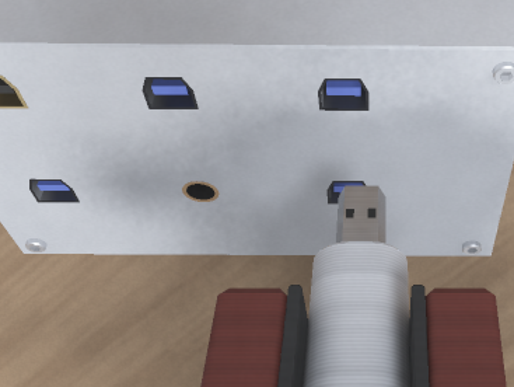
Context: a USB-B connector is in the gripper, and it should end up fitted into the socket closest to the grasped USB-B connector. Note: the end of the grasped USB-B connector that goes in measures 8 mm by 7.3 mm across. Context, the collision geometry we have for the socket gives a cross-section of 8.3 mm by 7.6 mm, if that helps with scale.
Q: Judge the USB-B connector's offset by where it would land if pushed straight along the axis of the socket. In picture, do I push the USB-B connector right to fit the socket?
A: No

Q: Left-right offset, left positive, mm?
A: -4 mm

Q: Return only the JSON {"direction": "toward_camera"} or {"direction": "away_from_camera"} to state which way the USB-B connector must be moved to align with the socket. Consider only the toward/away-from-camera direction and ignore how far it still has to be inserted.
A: {"direction": "toward_camera"}

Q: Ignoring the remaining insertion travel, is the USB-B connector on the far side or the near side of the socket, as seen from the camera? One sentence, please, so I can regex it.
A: It is on the far side.

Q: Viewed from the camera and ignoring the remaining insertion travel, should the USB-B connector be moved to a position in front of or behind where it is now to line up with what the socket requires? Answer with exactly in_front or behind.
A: in_front

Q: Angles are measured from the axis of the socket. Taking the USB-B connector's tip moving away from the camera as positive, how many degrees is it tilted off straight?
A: 3°
